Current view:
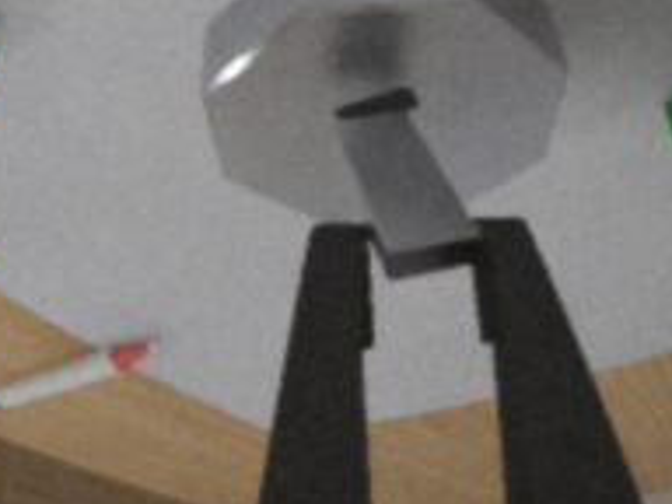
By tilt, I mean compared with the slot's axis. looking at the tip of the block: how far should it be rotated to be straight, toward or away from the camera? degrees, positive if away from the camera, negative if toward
-22°

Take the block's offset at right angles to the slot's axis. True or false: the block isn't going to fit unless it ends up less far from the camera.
False

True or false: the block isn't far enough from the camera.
True

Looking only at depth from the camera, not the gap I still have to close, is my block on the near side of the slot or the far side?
It's on the near side.

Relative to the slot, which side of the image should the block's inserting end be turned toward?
Right

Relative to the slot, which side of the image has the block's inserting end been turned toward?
Left

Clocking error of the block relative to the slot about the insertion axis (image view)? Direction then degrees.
CW 25 deg

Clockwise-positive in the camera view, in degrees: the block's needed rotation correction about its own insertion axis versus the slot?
-25°

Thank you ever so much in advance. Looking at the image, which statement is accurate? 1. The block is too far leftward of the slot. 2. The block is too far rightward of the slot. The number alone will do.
1

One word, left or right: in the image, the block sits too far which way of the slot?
left
